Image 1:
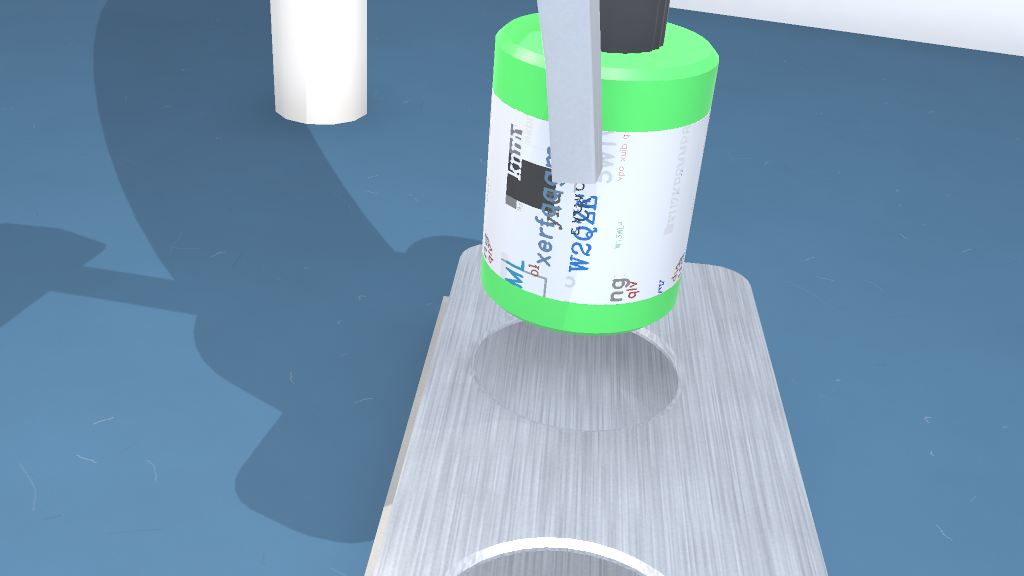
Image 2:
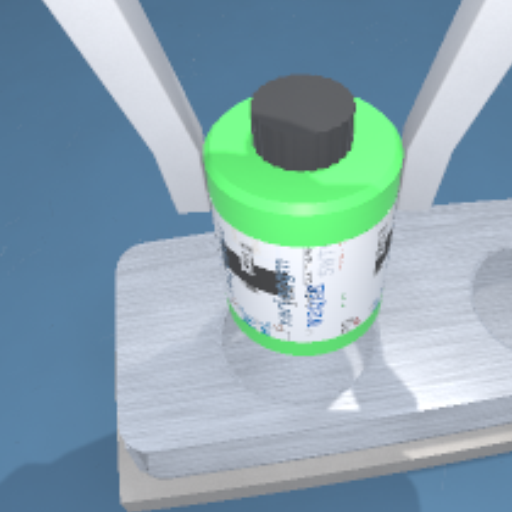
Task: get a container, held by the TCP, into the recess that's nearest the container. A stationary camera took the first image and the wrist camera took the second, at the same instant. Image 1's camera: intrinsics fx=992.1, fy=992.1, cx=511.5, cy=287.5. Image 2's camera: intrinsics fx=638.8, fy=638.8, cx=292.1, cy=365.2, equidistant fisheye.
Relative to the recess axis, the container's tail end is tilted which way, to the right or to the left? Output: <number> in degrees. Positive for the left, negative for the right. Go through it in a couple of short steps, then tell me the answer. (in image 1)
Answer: Bottom at (578,286)
50 mm back along its center line: (599,108)
If it were straight, that would be at (599,108)
The difference has a component of 0.0 px to the right
At about 4.12 px/mm, that's 0.0 / 4.12 = 0.0 mm
Its tail end leans asin(0.0 / 50) = 0° that way
Answer: 0
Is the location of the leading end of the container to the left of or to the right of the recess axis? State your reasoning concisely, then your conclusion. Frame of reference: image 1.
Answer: Bottom at (578,286), recess at (576,364)
Gap along the axis ≈ 26.1 mm
Pushed straight in, it lands at (568,367)
Its miss has a component of 7.2 px to the left
Scale that way ≈ 3.56 px/mm
Offset = 7.2 / 3.56 = 2.0 mm
Answer: Left
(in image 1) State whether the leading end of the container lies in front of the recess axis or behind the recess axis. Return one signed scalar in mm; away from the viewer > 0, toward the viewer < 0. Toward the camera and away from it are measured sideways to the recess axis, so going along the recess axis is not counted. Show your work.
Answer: Image 1: bottom at (578,286), recess at (576,364)
Image 2: bottom at (304,293), recess at (298,331)
Let g be the gap along the axis, d the offset away from image 1's camera, and s the offset to the right in image 1
s ≈ -2.0 mm
In image 1 it looks 20.5 mm out along the axis: 0.83 g + 0.55 d = 20.5
In image 2 it looks 2.5 mm across the axis (right is positive): -0.99 d - 0.1 s = 2.5
Solving: g = 26.2 mm, d = -2.3 mm
Answer: -2.3
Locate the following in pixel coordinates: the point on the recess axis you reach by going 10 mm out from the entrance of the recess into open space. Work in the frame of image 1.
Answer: (580,334)
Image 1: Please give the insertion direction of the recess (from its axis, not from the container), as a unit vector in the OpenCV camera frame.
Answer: [-0.07, 0.87, 0.49]
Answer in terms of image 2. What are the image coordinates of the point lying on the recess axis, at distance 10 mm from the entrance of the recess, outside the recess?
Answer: (297,316)
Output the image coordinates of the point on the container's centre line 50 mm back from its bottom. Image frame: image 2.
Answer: (303,186)
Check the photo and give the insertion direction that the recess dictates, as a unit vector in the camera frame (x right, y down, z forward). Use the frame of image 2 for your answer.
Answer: [0.02, 0.51, 0.86]
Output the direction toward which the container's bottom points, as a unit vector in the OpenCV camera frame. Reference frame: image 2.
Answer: [0.02, 0.51, 0.86]
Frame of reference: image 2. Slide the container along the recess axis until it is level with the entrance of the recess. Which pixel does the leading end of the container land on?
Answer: (304,335)
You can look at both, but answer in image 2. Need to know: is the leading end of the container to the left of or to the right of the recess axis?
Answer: Right
